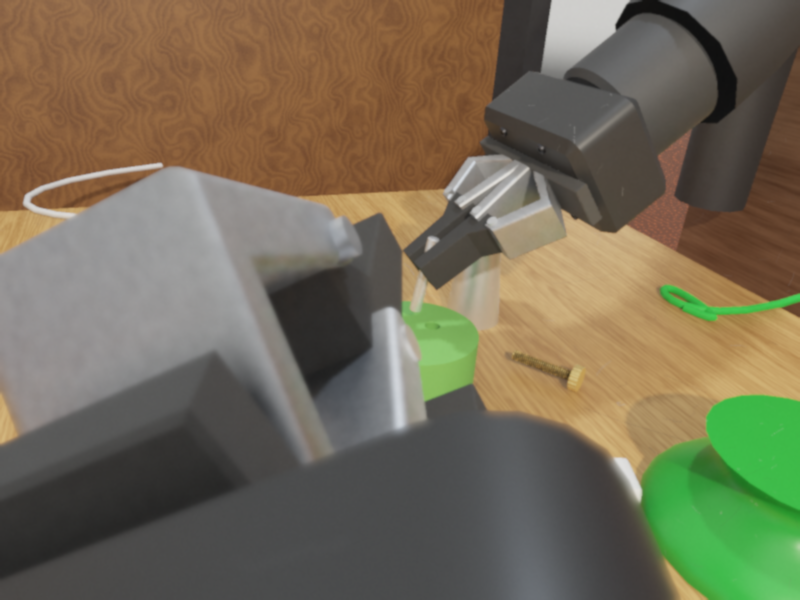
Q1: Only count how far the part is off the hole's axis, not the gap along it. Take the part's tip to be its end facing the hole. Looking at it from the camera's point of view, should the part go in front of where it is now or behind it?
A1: behind

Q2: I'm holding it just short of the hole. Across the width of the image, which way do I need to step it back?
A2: To the right.

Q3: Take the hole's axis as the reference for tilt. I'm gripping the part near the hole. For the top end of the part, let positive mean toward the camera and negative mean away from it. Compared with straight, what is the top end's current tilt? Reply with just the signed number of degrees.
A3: -5.1

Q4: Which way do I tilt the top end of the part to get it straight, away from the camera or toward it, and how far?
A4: Toward the camera, 5.1 degrees

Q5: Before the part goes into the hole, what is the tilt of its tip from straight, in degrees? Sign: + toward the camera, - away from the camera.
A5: +5.1°

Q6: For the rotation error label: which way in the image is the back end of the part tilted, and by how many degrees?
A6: Right, 9.4°

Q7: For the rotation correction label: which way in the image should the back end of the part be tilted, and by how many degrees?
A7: Left, 9.4°
